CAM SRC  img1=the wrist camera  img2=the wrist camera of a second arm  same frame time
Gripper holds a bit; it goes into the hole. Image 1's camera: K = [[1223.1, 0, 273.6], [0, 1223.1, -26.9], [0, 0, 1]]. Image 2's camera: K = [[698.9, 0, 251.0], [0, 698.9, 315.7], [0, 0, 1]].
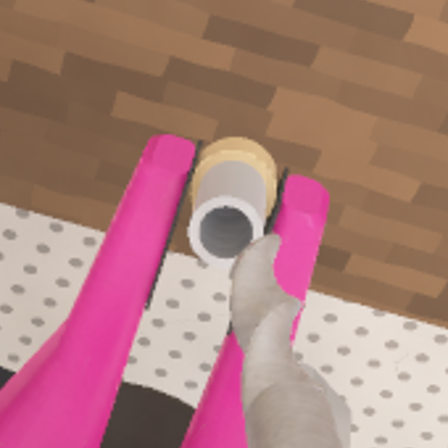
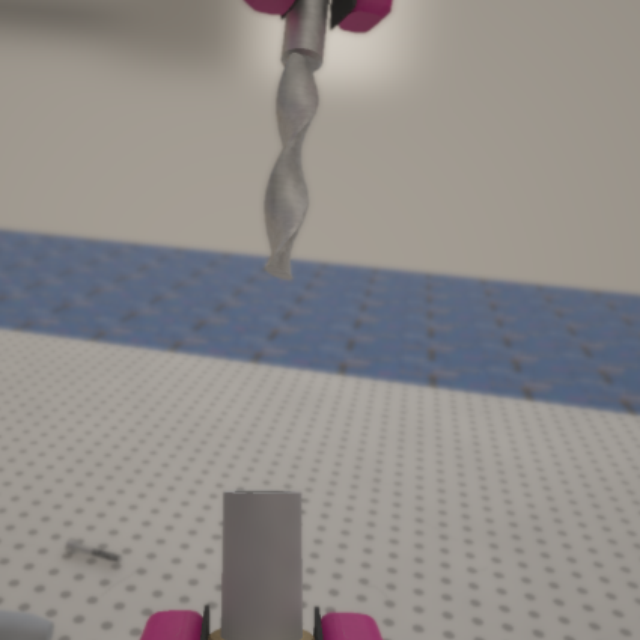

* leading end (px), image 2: (278, 273)
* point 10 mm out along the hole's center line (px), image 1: (221, 260)
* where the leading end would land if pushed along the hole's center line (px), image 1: (263, 172)
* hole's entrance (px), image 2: (262, 491)
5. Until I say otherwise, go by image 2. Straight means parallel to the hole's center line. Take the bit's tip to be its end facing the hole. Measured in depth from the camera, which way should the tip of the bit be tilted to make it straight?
Away from the camera
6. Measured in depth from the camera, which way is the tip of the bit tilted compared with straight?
Toward the camera
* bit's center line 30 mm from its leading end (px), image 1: (282, 391)
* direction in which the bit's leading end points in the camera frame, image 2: [-0.11, 0.97, -0.23]
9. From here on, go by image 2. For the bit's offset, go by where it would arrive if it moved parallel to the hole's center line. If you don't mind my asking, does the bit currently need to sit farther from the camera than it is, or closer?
closer
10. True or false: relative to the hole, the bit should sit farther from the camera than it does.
False
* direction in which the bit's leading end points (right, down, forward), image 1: [-0.09, -0.13, 0.99]
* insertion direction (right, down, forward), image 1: [0.02, -0.13, 0.99]
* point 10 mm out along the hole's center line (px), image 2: (262, 410)
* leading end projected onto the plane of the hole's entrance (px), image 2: (278, 489)
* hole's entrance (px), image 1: (226, 232)
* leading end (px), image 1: (255, 257)
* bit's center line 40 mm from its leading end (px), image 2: (304, 34)
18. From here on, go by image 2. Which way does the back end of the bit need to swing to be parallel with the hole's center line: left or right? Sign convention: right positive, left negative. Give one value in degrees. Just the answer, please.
-6
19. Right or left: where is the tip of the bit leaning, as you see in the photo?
left
